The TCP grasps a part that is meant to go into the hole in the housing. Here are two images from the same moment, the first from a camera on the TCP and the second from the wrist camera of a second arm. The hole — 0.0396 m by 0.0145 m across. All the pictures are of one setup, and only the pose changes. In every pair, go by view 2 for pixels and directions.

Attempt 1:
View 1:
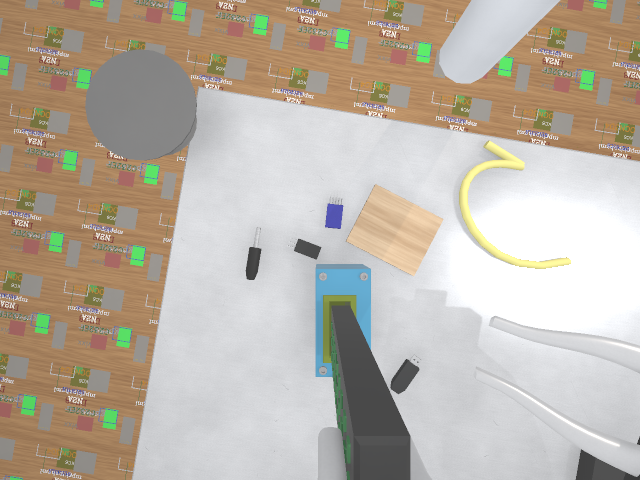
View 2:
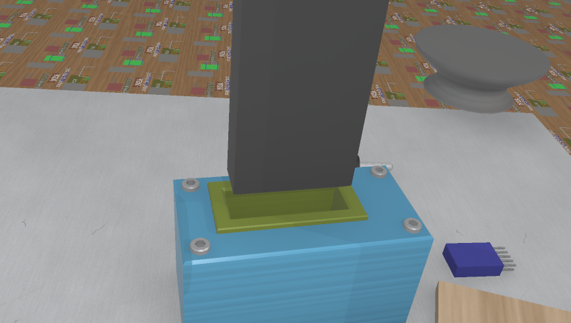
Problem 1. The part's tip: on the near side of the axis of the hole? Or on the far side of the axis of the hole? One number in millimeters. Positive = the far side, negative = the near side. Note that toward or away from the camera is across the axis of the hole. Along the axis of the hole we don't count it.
0

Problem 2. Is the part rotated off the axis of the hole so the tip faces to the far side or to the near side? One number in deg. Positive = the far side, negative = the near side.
0

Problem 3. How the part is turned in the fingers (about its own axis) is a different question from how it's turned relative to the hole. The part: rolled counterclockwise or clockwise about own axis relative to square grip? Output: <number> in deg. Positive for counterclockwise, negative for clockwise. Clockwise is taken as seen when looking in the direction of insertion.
0
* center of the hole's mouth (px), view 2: (286, 198)

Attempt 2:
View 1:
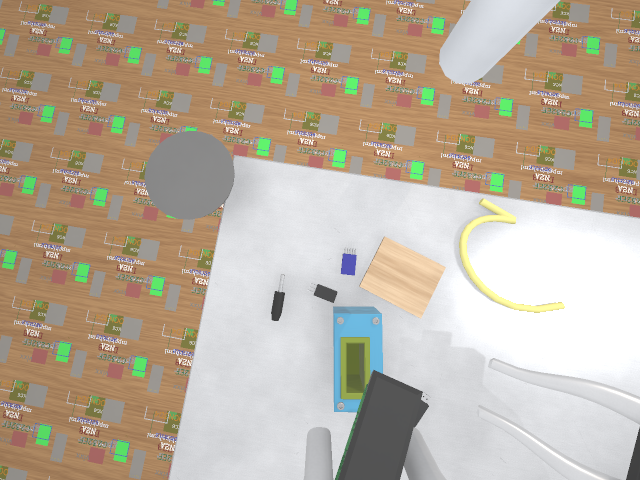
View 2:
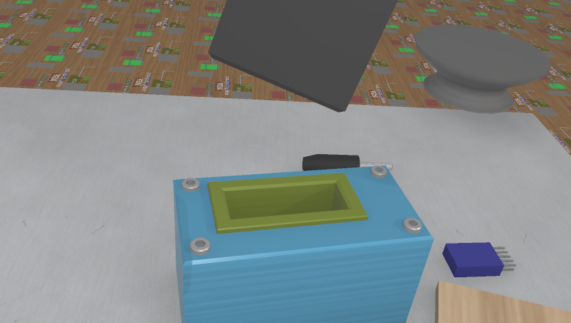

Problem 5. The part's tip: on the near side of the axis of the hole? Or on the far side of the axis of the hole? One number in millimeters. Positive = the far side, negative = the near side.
-9

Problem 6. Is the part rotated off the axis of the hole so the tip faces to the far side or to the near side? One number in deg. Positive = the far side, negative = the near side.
-13

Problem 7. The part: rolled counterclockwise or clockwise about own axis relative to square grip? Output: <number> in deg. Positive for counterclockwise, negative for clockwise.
-23
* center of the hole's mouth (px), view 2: (286, 198)

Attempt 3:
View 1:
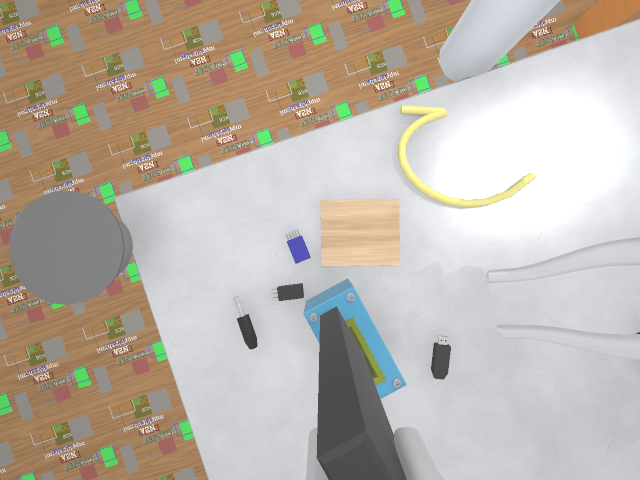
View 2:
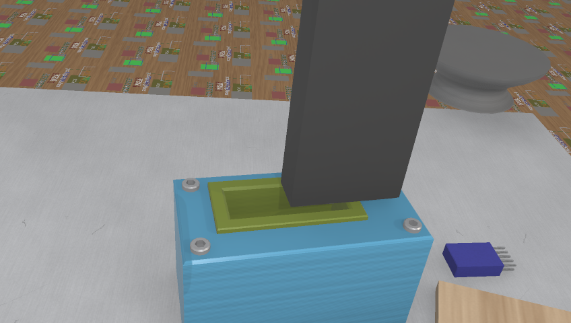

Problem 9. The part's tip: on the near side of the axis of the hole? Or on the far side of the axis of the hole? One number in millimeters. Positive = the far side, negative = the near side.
7

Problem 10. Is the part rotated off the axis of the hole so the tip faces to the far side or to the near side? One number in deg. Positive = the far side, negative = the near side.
0

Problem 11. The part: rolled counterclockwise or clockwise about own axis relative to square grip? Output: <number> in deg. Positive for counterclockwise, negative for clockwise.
29
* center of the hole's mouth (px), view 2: (286, 198)

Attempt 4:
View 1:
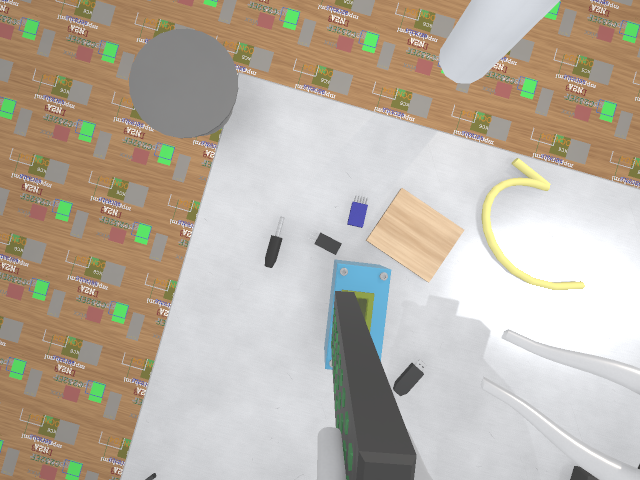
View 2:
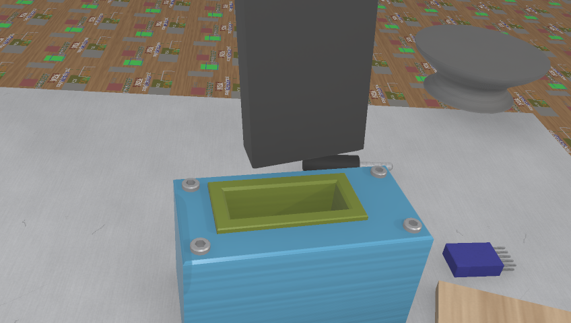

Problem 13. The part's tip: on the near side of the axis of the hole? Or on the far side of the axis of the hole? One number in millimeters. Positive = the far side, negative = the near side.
13

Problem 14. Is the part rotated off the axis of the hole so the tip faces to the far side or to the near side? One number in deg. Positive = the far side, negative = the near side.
2

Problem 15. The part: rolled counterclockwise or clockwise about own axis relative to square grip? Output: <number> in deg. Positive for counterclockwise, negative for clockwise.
-4
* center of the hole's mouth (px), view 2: (286, 198)

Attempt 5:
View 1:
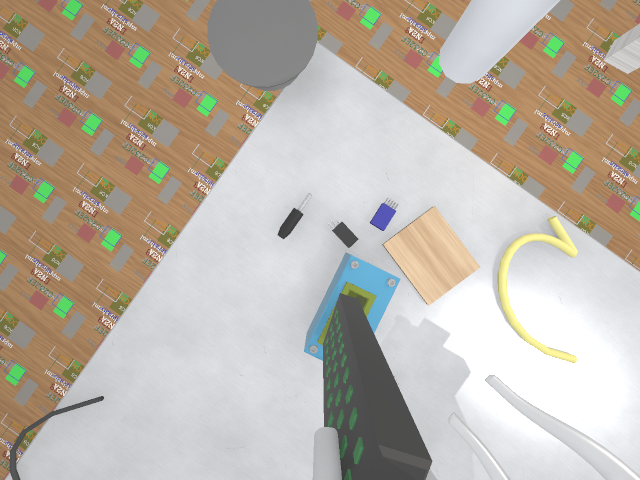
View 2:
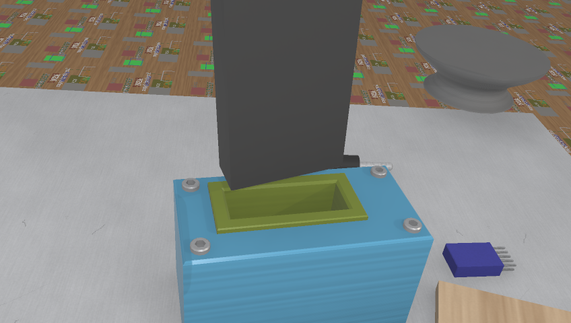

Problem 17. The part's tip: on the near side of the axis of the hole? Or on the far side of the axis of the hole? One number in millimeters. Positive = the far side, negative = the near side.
5

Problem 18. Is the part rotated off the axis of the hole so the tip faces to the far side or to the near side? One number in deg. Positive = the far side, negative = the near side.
3

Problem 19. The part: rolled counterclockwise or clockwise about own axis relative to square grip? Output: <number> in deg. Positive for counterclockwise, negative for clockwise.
-18
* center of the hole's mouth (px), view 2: (286, 198)

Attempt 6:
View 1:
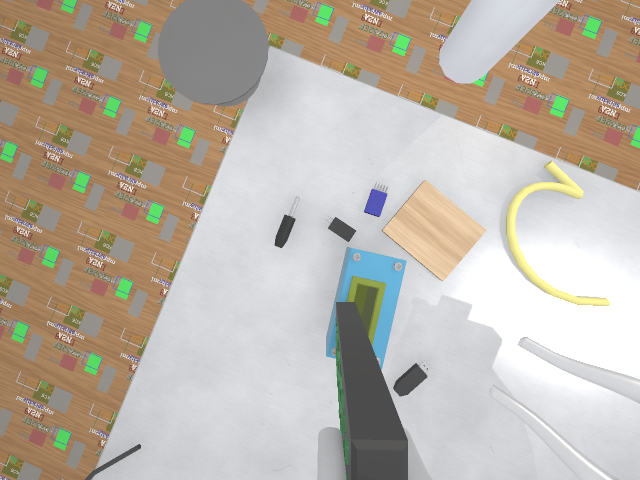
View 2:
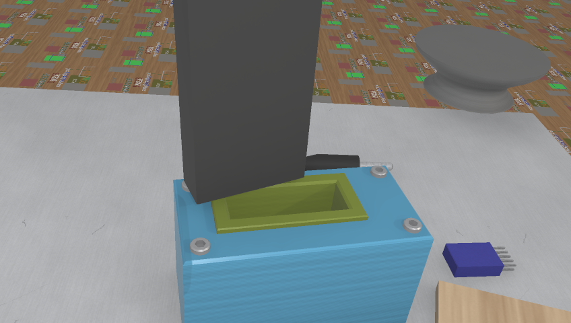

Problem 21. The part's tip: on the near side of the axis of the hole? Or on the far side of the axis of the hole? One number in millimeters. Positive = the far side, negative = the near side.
5

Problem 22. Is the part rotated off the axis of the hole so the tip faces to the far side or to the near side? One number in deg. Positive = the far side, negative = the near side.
1

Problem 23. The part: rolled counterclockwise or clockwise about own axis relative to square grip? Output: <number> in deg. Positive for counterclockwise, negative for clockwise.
0
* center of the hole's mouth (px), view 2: (286, 198)
